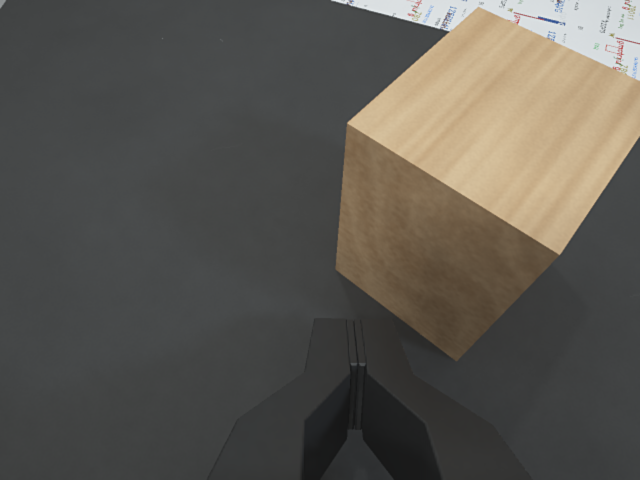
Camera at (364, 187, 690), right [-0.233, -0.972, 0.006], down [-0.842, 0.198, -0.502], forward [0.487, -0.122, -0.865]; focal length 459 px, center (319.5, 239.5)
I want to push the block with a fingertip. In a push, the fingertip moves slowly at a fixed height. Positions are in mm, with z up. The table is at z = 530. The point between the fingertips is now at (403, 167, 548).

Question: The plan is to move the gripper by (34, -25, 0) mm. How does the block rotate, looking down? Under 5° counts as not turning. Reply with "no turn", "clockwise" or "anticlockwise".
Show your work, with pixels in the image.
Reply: The push goes from (351, 349) to (393, 241).
In the image, it goes mostly up.
The center of mass is at (466, 200). Projected to the push's height, it's at (449, 234).
The push's line passes left of the center of mass.
Pushing up, left of the center of mass, turns it clockwise.
Answer: clockwise

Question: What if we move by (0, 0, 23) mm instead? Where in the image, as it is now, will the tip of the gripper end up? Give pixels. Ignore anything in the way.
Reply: (357, 324)

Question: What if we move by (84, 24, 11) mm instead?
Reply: (232, 139)
